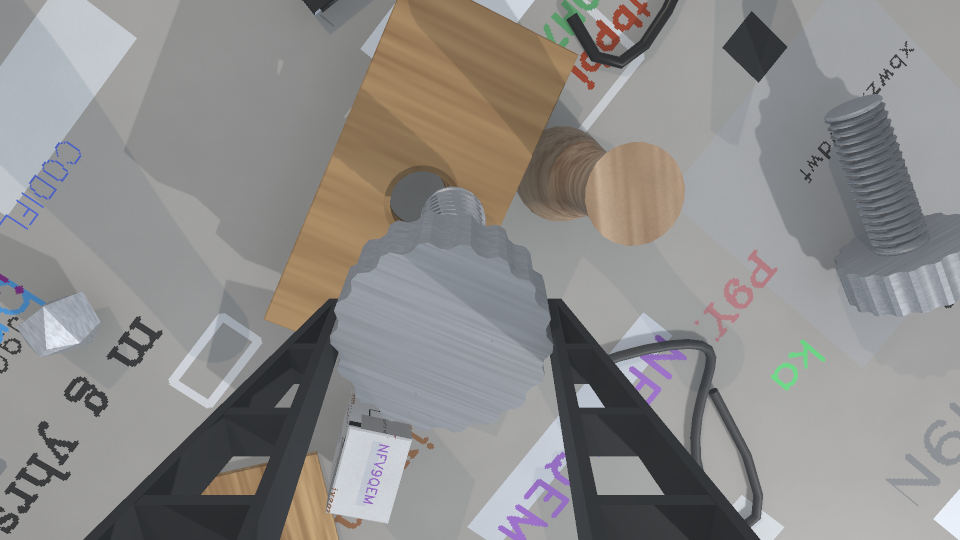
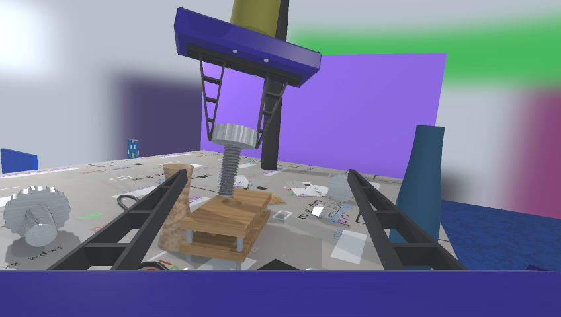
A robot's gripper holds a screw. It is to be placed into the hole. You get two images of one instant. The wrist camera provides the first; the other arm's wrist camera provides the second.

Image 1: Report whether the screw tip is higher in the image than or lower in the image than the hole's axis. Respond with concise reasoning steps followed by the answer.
Leading end at (453, 215), hole at (422, 204)
Gap along the axis ≈ 4.8 mm
Pushed straight in, it lands at (451, 213)
Its miss has a component of 9.7 px toward the bottom of the picture
Scale that way ≈ 3.17 px/mm
Offset = 9.7 / 3.17 = 3.1 mm
Final answer: Lower
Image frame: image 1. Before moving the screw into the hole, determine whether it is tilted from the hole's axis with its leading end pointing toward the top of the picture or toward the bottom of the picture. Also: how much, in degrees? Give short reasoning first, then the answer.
Leading end at (453, 215)
50 mm back along its center line: (446, 291)
If it were straight, that would be at (475, 242)
The difference has a component of 50.7 px toward the bottom of the picture
At about 4.03 px/mm, that's 50.7 / 4.03 = 12.6 mm
Its rear end leans asin(12.6 / 50) = 15° that way, so its leading end points toward the top of the picture
Final answer: 15° up
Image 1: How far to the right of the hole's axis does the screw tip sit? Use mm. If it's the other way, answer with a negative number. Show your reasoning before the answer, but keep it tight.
Leading end at (453, 215), hole at (422, 204)
Gap along the axis ≈ 4.8 mm
Pushed straight in, it lands at (451, 213)
Its miss has a component of 28.9 px to the right
Scale that way ≈ 3.18 px/mm
Offset = 28.9 / 3.18 = 9.1 mm
Final answer: 9.1
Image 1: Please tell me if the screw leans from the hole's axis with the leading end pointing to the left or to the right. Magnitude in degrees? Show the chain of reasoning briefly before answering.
Leading end at (453, 215)
50 mm back along its center line: (446, 291)
If it were straight, that would be at (475, 242)
The difference has a component of 28.4 px to the left
At about 4.09 px/mm, that's 28.4 / 4.09 = 6.9 mm
Its rear end leans asin(6.9 / 50) = 8° that way, so its leading end points to the right
Final answer: 8° right
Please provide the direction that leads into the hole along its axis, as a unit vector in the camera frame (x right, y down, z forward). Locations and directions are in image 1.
[-0.14, -0.20, 0.97]
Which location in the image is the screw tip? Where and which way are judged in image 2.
(224, 196)
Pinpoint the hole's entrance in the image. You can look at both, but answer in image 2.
(233, 201)
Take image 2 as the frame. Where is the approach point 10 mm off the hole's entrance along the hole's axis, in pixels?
(234, 192)
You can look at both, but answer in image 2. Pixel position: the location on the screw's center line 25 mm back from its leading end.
(228, 173)
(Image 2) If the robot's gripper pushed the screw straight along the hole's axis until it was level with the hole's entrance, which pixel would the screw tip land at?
(224, 201)
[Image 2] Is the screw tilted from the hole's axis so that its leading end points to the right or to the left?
Left
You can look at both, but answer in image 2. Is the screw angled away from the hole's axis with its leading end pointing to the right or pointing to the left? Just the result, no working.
Left
